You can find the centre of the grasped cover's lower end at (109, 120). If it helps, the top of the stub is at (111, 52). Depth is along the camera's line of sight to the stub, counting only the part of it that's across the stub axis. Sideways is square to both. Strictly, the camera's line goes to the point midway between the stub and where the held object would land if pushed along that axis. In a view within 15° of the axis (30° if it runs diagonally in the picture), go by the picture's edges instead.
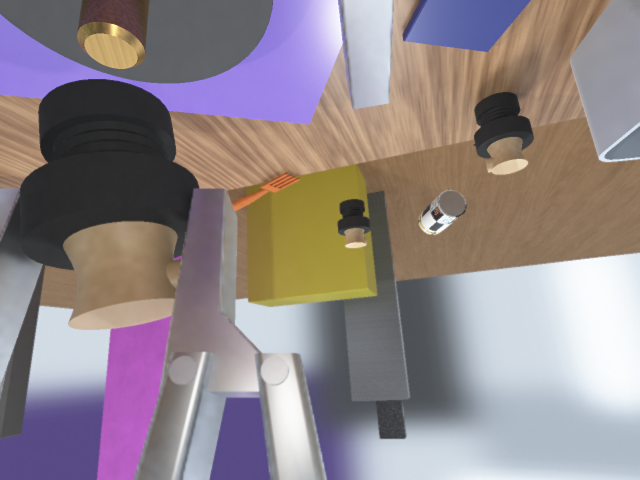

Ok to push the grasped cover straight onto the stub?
No. Tilt the grasped cover's tail end 9.0° to the left and 7.1° further from the camera, pivoting on its leading end. Move the grasped cover 1.3 mm to the left and 10.9 mm further from the camera. Then guide it straight on.
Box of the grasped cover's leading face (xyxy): [38, 78, 170, 153]
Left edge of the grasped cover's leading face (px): (38, 113)
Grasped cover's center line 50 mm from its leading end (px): (132, 314)
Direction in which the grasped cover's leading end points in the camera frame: [-0.26, -0.92, 0.30]
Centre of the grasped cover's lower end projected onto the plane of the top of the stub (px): (119, 26)
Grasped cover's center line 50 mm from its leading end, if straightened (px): (88, 322)
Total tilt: 11.5°
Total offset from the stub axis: 11.0 mm
